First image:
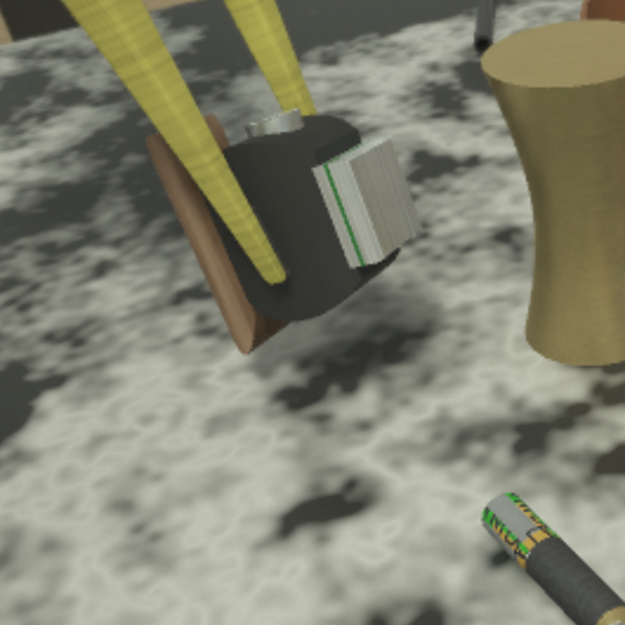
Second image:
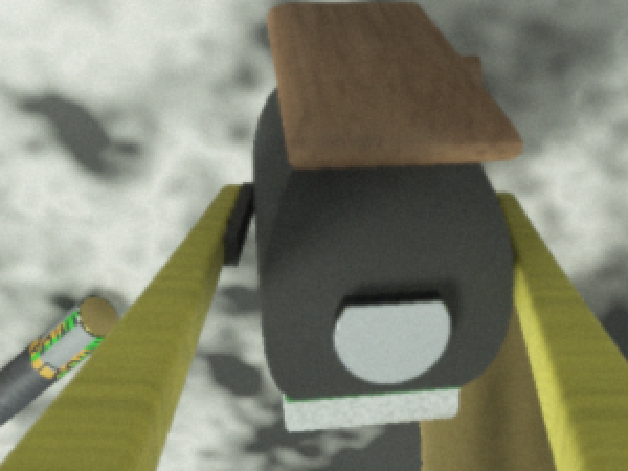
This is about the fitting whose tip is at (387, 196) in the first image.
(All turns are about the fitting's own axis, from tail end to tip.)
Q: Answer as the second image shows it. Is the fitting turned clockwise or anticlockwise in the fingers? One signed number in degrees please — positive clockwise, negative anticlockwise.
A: -9
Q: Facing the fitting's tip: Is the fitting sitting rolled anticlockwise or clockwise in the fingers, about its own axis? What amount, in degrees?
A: clockwise, 9 degrees
